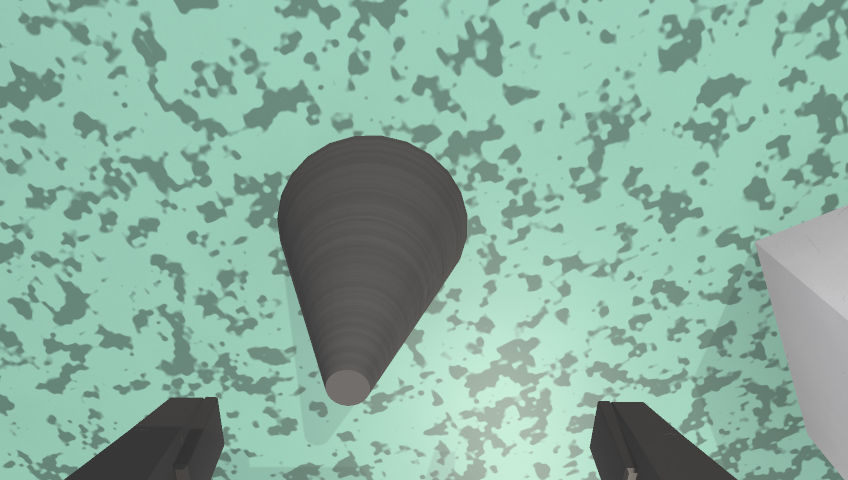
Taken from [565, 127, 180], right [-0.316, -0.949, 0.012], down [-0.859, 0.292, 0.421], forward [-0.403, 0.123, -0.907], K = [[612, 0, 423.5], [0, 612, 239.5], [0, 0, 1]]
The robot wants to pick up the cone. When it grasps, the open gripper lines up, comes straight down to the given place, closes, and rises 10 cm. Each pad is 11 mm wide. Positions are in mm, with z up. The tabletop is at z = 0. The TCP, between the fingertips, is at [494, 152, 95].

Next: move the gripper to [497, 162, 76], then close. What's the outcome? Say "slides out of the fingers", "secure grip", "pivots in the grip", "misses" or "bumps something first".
secure grip

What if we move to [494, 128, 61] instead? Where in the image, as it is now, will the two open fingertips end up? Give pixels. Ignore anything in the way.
[363, 289] and [659, 293]

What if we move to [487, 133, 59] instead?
[355, 314] and [639, 318]

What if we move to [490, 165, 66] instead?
[215, 360] and [509, 363]

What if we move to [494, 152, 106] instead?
[201, 469] and [611, 472]
